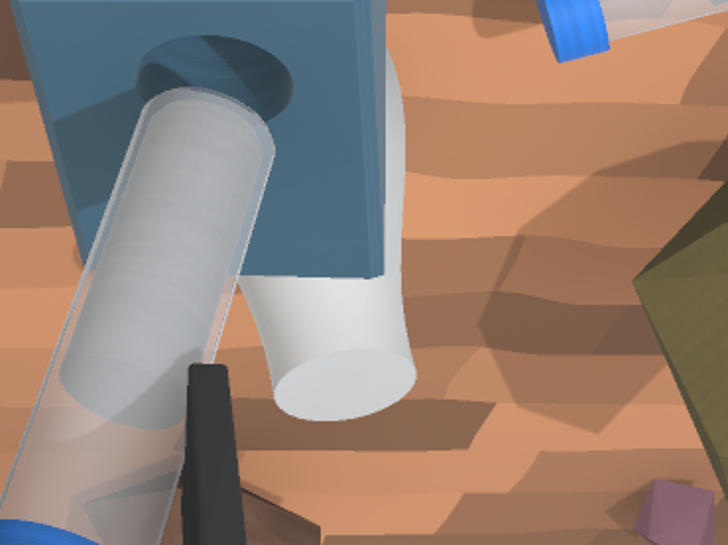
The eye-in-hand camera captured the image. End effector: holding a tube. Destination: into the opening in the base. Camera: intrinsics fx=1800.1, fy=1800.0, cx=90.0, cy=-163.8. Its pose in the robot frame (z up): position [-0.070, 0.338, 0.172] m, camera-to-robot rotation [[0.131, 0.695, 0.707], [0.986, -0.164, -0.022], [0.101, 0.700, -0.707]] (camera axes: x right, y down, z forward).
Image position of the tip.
(209, 127)
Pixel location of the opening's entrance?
(213, 84)
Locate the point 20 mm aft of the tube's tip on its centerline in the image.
(152, 299)
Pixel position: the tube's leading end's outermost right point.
(270, 143)
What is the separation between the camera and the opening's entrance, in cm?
17.9 cm
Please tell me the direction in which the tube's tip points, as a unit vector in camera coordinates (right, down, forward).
[0.30, -0.68, 0.67]
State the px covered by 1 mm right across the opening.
10.2
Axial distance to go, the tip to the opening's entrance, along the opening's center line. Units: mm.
2.6 mm
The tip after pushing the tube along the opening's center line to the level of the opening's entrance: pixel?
(211, 105)
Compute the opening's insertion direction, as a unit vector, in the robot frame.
[0.00, 0.22, -0.98]
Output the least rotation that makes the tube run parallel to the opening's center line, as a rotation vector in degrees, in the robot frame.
[-11, 2, 1]
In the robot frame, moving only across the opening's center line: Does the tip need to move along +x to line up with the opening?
No
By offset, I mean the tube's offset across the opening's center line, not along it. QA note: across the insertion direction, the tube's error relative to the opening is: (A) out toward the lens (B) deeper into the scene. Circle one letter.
B
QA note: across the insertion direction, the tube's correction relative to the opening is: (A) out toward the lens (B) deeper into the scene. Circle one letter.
A
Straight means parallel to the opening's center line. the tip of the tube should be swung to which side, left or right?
left
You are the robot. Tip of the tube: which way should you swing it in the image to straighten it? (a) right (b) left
b
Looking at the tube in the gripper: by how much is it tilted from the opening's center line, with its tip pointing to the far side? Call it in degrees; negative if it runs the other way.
1
